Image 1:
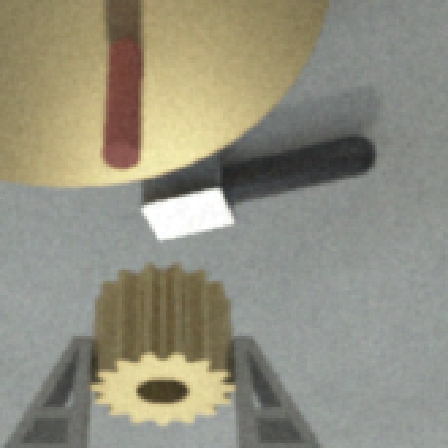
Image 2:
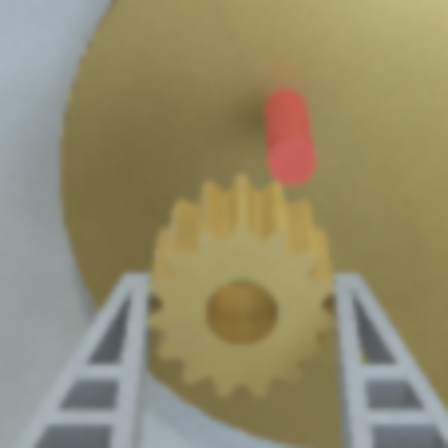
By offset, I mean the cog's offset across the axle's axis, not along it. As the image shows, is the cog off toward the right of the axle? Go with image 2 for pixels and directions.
No
